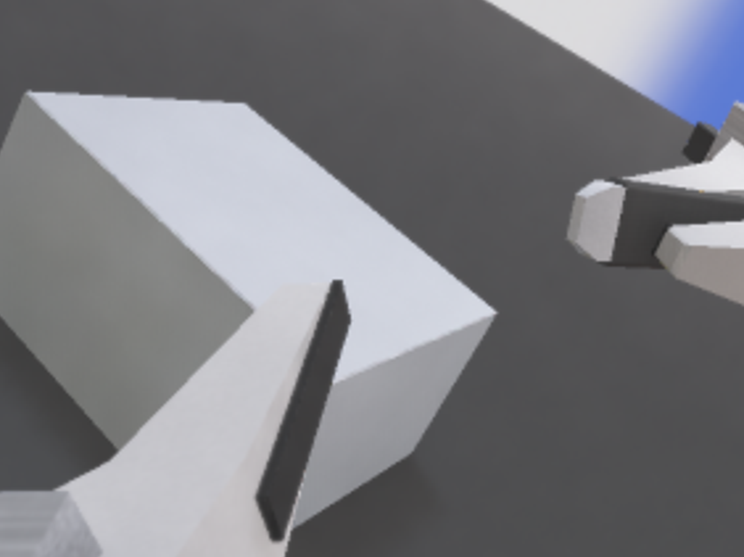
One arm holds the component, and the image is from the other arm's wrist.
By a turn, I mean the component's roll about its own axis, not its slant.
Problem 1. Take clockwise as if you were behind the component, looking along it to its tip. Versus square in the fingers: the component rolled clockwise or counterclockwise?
clockwise
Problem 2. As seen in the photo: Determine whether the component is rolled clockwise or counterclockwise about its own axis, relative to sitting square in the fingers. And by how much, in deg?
counterclockwise, 19°
